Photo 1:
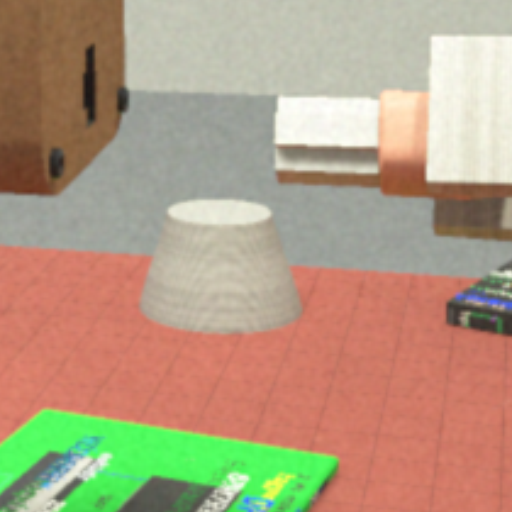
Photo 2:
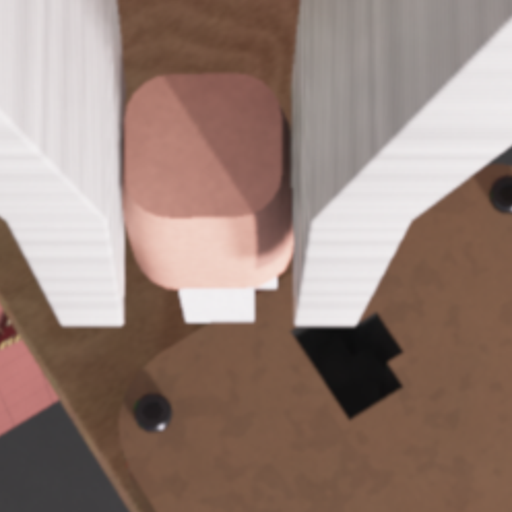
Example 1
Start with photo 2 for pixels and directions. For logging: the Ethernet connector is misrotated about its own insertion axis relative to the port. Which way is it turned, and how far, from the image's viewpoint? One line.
clockwise 32 degrees
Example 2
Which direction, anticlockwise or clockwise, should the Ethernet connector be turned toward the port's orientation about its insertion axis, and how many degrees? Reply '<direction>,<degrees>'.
anticlockwise,32
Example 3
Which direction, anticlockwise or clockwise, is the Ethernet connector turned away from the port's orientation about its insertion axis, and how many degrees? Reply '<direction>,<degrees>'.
clockwise,32
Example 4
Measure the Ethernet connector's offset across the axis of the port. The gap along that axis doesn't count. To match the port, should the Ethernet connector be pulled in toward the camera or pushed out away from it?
Pulled in
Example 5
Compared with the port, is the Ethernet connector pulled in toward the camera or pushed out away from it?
Pushed out
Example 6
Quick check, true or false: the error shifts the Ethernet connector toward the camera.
False
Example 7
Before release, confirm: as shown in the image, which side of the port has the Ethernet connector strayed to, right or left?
Left
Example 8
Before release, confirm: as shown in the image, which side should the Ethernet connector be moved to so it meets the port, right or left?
Right
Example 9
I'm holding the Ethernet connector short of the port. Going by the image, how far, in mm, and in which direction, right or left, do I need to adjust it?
13.7 mm, right
